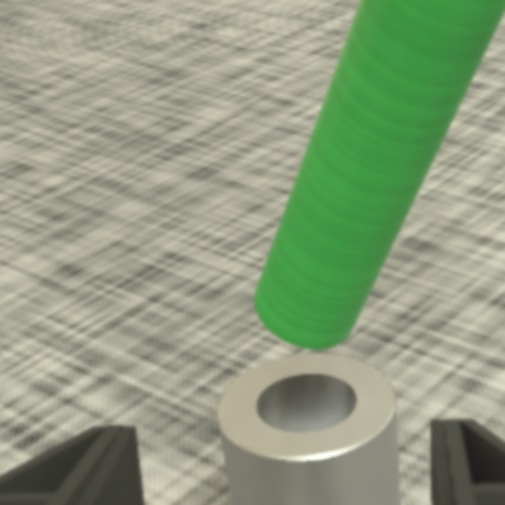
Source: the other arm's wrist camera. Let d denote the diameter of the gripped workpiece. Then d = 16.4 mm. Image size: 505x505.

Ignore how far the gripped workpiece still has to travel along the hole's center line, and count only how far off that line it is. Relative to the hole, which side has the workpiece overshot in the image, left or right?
Right

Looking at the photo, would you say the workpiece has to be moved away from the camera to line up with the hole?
Yes

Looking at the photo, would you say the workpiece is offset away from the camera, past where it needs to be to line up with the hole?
No

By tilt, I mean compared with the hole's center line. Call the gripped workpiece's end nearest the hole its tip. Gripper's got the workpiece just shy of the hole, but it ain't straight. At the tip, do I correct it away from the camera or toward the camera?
Toward

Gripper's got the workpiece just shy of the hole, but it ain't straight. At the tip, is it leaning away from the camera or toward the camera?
Away

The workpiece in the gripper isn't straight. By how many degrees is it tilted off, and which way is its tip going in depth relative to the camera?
19°, tip away from the camera

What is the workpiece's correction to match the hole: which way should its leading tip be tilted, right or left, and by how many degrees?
Right, 20 degrees
